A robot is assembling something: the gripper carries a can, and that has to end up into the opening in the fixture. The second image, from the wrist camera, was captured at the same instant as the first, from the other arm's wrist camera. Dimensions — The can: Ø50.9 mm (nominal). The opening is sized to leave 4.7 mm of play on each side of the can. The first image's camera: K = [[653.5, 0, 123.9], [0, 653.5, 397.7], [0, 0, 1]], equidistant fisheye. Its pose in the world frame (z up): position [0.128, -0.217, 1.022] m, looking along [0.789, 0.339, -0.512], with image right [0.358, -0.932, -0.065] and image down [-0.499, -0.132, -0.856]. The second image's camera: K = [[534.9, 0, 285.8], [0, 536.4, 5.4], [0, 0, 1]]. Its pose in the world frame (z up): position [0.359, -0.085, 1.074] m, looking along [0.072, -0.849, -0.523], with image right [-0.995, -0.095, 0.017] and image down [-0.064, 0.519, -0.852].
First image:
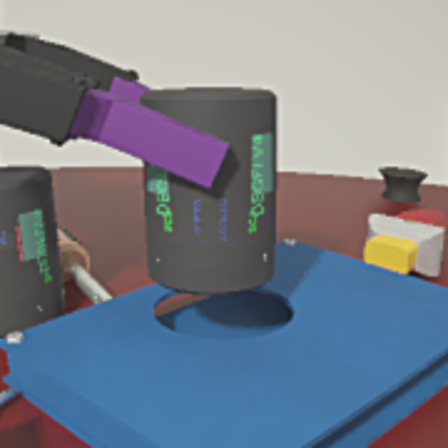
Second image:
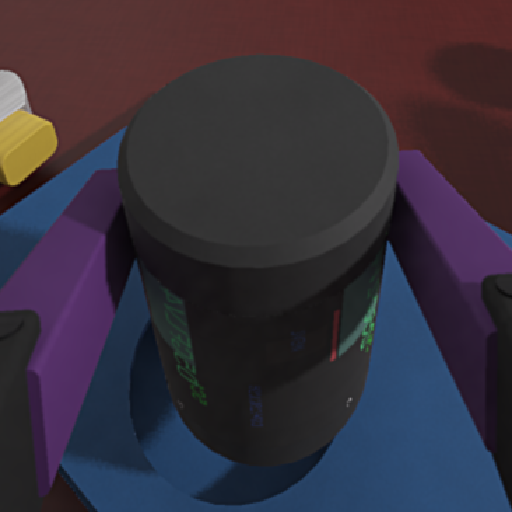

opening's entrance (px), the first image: x=223, y=308
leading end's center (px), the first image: x=211, y=274
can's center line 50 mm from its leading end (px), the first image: x=209, y=151
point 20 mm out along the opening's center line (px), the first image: x=223, y=263
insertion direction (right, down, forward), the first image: [0.07, 0.86, 0.51]
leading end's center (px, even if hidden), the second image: x=267, y=344
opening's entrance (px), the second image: x=240, y=362
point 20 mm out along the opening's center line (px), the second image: x=238, y=323
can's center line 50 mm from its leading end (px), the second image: x=262, y=215
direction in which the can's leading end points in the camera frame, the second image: [0.00, 0.86, 0.52]
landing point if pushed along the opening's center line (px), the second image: x=267, y=378
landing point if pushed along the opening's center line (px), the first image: x=211, y=315
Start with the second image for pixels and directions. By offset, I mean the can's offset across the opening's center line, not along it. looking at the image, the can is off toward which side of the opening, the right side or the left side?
the right side
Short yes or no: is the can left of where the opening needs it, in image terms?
No
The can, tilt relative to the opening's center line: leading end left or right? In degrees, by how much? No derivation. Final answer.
right, 1.2°
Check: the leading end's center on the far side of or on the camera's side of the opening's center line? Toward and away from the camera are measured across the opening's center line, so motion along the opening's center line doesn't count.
camera's side
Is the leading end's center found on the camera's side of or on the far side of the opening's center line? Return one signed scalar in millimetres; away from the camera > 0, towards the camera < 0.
-4.5
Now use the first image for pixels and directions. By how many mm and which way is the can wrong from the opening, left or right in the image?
5.0 mm left
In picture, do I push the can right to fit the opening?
Yes
